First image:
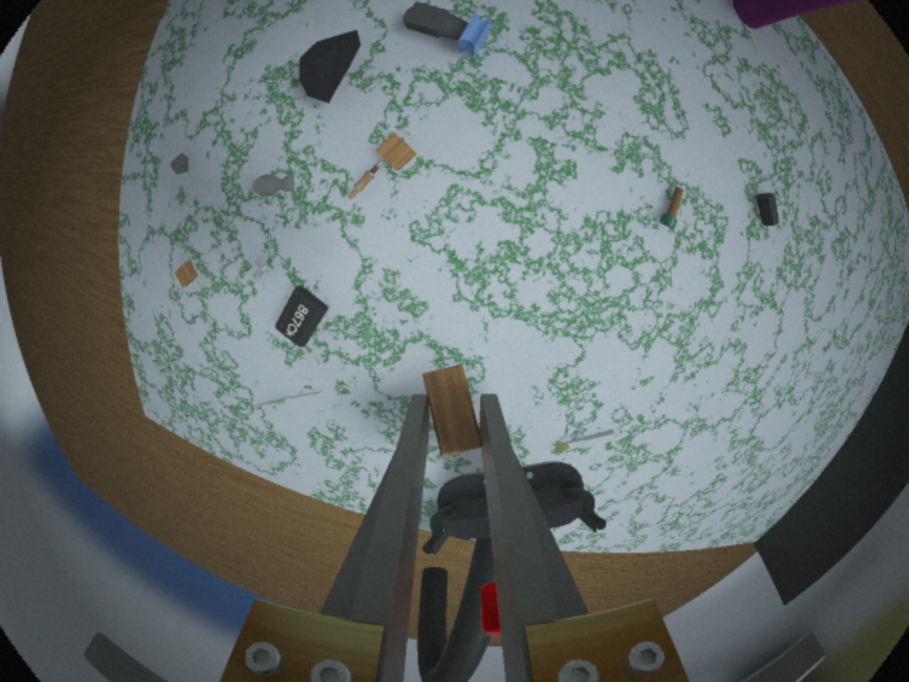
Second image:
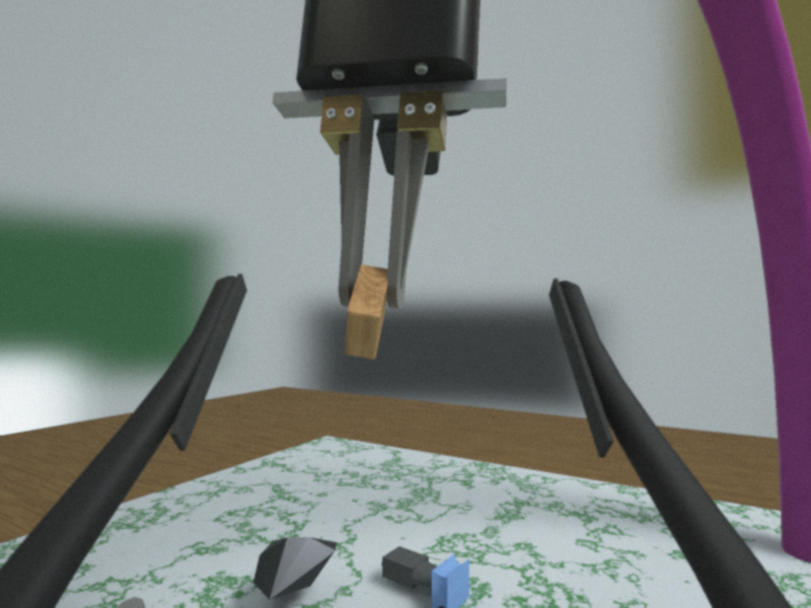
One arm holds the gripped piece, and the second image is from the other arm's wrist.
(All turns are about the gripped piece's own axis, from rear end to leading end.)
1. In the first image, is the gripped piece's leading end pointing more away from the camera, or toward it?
away
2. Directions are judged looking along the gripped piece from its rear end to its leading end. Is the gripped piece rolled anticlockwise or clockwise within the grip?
anticlockwise
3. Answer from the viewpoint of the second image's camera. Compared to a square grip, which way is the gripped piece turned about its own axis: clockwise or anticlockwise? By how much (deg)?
clockwise, 13.4°
